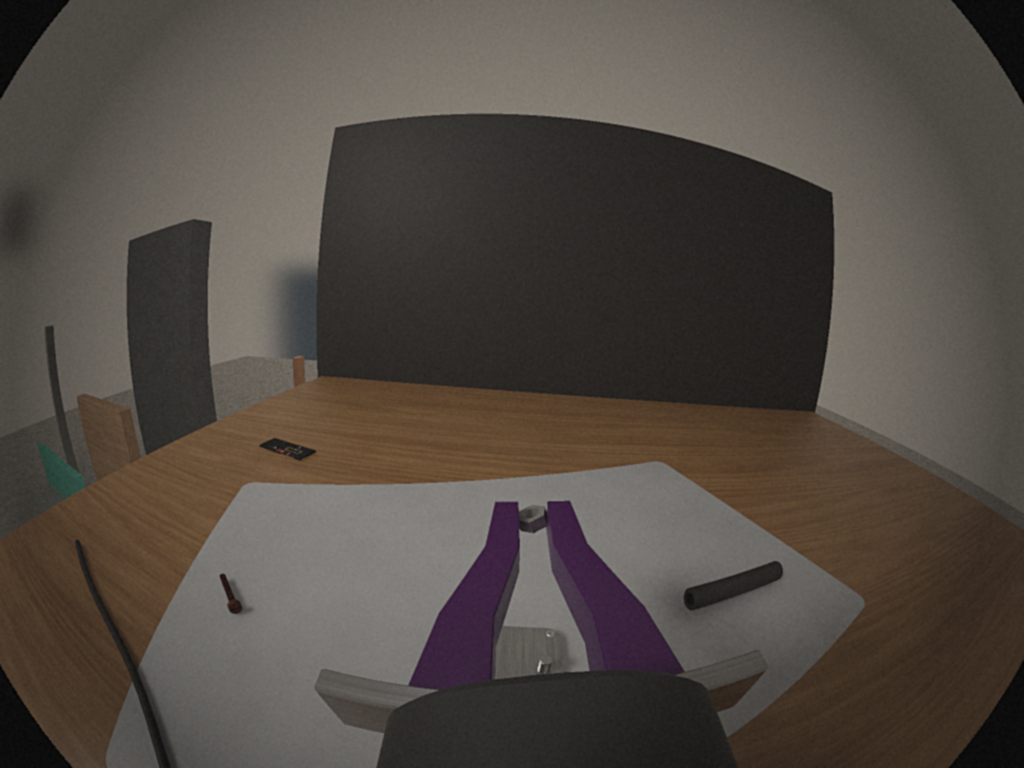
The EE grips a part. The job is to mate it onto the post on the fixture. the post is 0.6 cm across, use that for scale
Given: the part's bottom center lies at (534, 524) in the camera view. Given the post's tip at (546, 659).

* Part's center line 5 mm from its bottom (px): (530, 513)
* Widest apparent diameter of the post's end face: 12 px
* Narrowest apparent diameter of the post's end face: 9 px
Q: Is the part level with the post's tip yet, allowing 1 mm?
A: No
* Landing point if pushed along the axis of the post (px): (516, 656)
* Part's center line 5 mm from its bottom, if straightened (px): (536, 513)
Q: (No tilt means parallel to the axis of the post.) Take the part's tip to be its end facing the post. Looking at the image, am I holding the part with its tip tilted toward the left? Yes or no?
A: No
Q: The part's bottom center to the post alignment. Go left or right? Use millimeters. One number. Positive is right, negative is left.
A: 14
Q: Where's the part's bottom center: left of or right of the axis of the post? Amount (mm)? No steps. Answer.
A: 14 mm left
